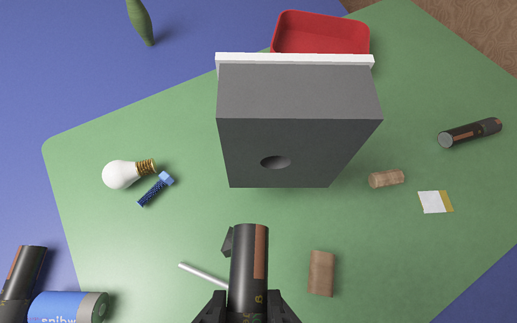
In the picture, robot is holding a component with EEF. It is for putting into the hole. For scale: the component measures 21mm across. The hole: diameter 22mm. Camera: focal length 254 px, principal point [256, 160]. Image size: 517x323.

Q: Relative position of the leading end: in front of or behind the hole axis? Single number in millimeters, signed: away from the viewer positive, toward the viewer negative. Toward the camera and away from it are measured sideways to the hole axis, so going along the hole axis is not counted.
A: -11.9
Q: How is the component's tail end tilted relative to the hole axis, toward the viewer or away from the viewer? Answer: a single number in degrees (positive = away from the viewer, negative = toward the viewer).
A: -2
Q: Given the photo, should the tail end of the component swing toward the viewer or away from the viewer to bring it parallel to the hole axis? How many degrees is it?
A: 2 degrees away
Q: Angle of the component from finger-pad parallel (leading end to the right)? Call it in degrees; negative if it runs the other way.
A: 3
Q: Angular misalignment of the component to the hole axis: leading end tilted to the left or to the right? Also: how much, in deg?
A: 3 degrees right
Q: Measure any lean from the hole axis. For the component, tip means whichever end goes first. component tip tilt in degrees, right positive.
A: 3
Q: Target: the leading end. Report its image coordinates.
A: [251, 227]
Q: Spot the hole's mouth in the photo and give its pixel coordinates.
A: [275, 162]
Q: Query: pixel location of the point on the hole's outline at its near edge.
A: [276, 155]
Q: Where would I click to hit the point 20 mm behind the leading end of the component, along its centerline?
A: [249, 263]
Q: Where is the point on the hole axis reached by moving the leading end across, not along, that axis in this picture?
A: [278, 230]
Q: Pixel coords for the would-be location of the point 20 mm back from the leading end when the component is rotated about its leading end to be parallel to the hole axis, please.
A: [251, 264]
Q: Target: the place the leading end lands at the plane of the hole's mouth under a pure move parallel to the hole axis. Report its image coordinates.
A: [251, 155]
